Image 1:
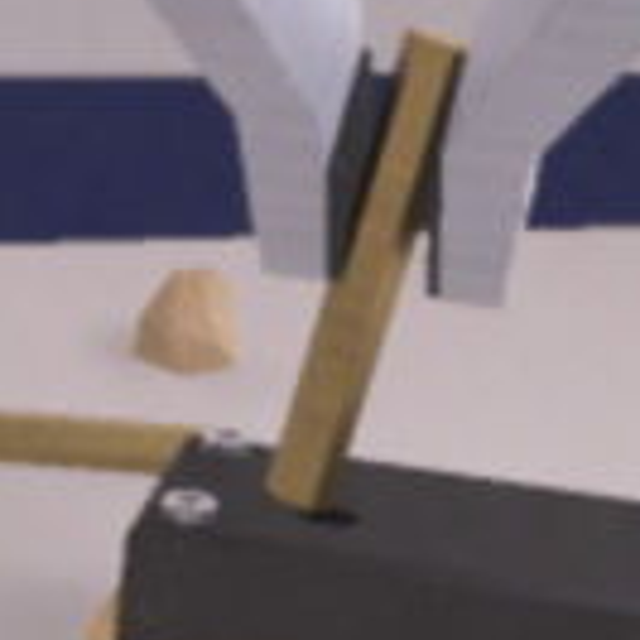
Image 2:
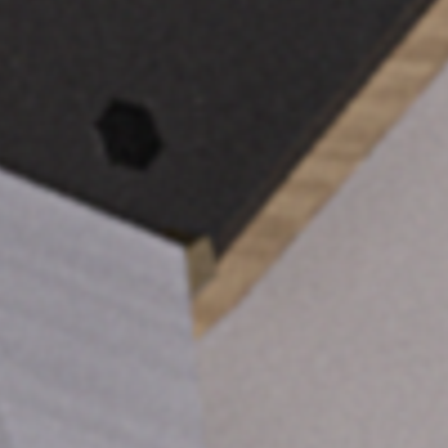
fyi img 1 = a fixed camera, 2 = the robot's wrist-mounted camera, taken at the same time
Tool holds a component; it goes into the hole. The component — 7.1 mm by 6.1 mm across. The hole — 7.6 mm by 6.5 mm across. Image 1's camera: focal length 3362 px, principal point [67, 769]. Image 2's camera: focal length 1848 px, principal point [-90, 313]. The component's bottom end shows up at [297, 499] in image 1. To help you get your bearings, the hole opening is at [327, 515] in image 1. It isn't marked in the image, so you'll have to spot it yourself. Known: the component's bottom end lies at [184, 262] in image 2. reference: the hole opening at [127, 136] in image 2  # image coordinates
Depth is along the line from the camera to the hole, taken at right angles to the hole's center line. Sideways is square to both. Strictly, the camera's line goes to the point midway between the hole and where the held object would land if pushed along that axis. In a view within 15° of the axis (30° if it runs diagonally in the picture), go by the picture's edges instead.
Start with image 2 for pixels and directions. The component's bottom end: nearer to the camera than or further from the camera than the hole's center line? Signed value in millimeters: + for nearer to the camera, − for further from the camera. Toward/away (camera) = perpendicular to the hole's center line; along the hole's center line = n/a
1.2
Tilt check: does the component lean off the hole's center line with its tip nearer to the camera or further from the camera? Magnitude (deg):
further, 9°
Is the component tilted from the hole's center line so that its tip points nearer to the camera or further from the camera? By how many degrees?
further, 9°
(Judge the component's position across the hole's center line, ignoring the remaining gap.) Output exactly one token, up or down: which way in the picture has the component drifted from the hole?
down
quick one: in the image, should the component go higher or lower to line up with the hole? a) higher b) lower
a
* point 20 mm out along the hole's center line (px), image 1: [351, 329]
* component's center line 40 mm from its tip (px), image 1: [416, 117]
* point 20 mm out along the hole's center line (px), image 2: [7, 210]
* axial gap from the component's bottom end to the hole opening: 5.1 mm
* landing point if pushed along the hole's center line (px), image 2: [211, 242]
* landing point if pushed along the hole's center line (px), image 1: [291, 547]
